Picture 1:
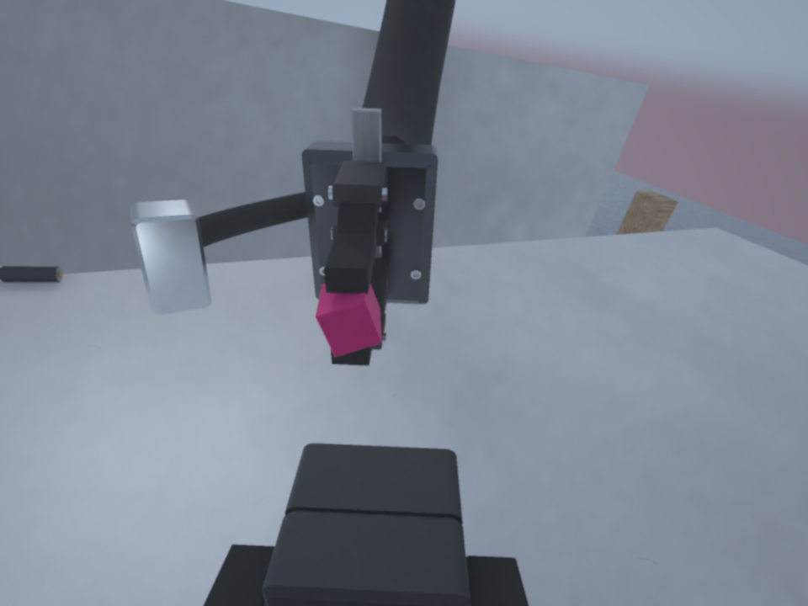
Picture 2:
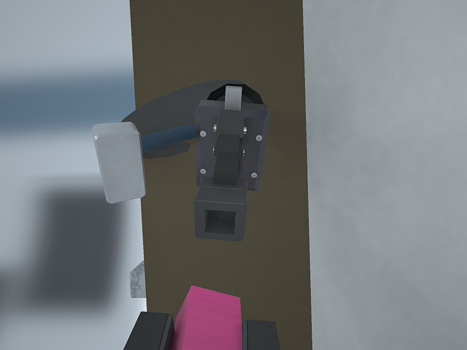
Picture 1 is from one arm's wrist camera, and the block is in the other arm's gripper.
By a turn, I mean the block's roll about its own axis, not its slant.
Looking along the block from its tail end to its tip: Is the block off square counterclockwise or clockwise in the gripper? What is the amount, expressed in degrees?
clockwise, 19 degrees
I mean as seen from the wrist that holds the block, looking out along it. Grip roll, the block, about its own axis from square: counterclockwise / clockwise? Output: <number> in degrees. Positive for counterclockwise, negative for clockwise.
-19
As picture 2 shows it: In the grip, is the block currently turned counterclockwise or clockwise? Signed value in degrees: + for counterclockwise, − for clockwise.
-19
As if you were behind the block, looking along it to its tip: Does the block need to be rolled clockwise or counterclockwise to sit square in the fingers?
counterclockwise
